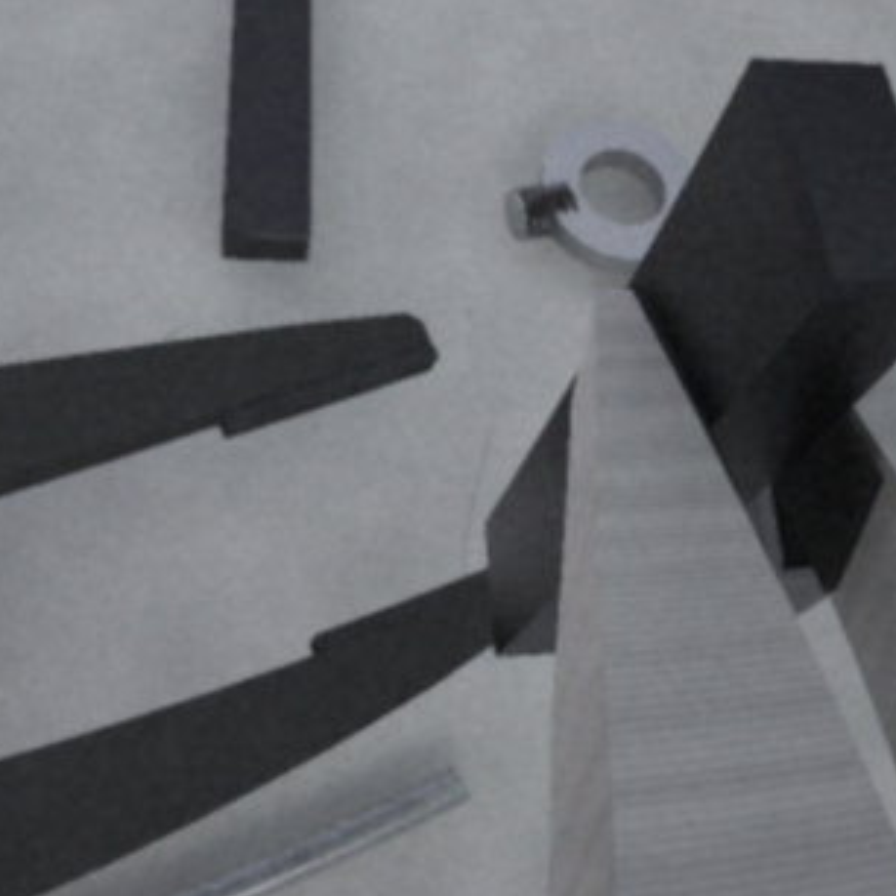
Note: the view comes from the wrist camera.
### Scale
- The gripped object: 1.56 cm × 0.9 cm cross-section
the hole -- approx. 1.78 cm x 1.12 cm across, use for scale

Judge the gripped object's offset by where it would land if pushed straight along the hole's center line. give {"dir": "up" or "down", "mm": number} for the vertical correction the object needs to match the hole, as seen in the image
{"dir": "up", "mm": 15}
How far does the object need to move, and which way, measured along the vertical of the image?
15 mm toward the top
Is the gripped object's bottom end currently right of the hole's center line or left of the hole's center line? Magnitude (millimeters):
Left, 50 mm
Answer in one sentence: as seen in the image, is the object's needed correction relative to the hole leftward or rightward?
Its needed correction is rightward.
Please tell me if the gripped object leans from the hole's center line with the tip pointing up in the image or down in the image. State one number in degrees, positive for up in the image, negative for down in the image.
0
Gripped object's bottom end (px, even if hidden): [527, 589]
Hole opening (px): [809, 507]
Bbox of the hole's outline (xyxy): [764, 447, 853, 569]
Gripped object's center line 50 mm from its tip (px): [673, 415]
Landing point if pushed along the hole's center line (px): [484, 638]
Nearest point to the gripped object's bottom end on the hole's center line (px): [886, 441]
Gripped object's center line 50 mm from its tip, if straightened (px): [673, 412]
